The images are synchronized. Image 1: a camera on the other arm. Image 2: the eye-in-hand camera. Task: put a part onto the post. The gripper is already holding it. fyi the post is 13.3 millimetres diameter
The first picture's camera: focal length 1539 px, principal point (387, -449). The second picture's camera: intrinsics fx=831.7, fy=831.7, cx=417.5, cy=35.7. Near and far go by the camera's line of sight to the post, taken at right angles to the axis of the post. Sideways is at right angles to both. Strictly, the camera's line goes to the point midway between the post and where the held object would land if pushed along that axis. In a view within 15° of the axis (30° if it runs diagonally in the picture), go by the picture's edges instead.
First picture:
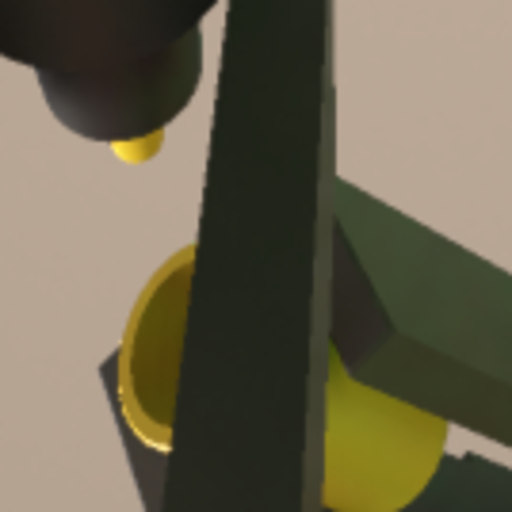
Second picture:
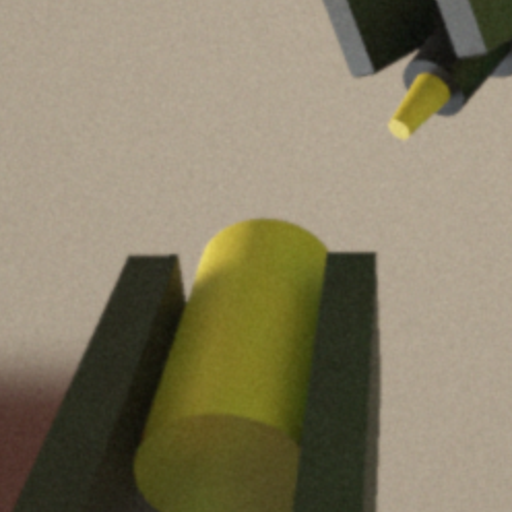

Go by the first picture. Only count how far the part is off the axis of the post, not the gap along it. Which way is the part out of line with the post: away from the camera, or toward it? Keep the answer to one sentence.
It is out of line toward the camera.
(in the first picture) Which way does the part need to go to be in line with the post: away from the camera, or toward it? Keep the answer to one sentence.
It needs to go away from the camera.
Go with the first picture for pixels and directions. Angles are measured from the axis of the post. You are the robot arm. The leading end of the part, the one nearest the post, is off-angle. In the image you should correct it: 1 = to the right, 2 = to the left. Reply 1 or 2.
1
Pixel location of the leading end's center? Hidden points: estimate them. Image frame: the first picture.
(190, 339)
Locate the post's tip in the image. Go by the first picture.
(138, 139)
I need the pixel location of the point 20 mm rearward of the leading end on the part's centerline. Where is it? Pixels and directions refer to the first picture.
(318, 392)
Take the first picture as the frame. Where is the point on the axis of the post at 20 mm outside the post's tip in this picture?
(162, 252)
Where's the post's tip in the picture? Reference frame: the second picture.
(398, 129)
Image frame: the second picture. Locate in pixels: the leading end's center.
(269, 271)
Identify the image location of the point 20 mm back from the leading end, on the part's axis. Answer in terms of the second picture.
(242, 391)
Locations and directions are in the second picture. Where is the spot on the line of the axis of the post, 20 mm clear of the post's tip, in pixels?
(327, 215)
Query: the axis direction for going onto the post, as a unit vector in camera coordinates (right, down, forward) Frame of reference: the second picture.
[0.51, -0.56, 0.65]
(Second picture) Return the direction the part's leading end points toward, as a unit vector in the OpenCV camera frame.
[-0.01, -0.43, 0.90]
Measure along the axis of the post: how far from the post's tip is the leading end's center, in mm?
33.0 mm
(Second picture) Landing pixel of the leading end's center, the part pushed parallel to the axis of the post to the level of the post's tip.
(398, 117)
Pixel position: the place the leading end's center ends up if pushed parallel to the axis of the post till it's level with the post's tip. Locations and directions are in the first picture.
(154, 166)
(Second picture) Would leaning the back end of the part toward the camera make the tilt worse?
Yes
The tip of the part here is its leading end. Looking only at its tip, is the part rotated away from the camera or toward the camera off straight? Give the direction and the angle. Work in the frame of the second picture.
Away from the camera, 29.6°
